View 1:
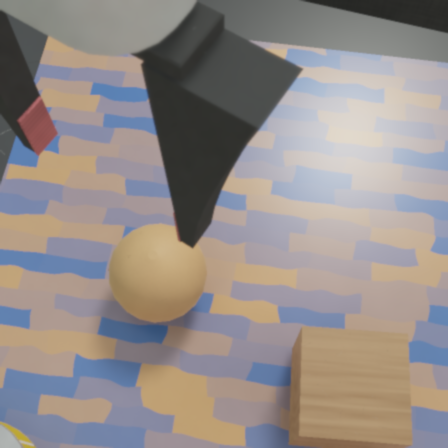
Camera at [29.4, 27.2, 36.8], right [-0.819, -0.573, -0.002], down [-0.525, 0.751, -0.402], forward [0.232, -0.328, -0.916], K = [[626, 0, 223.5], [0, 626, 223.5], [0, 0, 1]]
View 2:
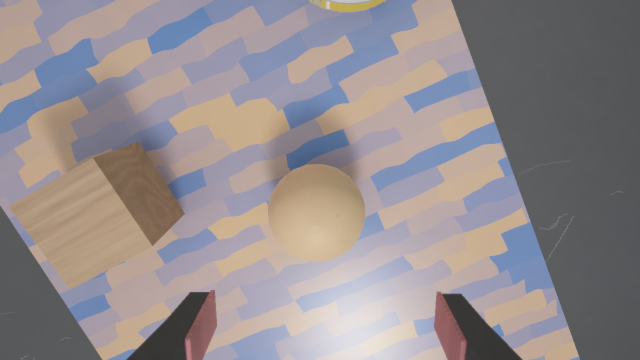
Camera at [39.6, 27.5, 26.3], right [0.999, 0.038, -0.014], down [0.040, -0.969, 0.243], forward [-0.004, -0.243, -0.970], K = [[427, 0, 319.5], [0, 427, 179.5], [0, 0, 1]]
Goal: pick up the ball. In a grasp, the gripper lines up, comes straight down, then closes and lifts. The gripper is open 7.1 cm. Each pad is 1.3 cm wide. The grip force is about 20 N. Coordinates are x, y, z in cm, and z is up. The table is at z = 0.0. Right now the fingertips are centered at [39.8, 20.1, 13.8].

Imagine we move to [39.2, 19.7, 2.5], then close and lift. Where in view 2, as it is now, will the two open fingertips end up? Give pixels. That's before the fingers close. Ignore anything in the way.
[254, 210] and [375, 210]

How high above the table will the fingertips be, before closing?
2.5 cm

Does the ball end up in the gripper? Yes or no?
Yes
